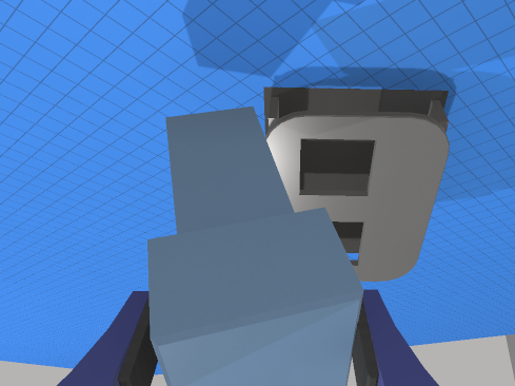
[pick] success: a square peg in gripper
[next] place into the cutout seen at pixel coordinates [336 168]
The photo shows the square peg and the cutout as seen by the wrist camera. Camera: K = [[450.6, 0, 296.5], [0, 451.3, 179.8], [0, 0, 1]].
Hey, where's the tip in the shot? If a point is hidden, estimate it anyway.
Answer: [214, 145]
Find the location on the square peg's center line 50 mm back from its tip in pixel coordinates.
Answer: [242, 264]
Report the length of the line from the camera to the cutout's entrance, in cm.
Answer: 16.6 cm
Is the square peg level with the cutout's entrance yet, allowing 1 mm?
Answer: No
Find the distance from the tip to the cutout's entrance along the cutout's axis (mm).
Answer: 13 mm
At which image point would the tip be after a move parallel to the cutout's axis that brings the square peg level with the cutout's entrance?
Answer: [220, 121]
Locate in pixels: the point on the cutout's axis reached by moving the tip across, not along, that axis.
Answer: [338, 193]
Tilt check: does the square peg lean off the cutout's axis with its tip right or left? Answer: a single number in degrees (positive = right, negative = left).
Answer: -16.1
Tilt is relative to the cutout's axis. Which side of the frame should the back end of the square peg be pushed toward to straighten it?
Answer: Left
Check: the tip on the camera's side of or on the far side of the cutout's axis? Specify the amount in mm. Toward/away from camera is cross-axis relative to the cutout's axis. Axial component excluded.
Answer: Camera's side, 17 mm
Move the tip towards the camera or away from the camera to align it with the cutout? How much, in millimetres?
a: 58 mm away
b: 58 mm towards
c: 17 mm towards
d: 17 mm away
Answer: d
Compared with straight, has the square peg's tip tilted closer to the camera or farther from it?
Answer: Farther from the camera.
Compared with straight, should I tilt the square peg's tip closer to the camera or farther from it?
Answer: Closer to the camera.
